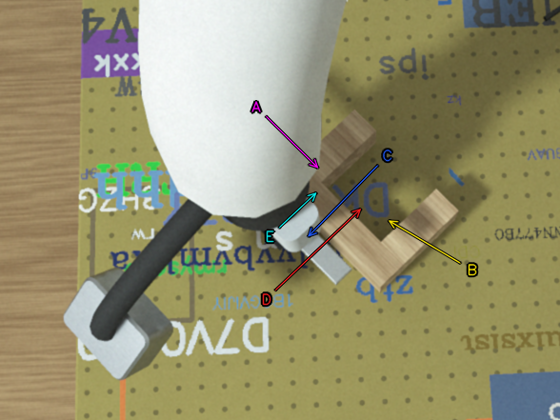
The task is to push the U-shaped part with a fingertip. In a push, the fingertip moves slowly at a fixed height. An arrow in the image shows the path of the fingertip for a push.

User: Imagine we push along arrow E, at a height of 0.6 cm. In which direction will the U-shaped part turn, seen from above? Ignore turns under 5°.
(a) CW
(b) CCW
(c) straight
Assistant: a
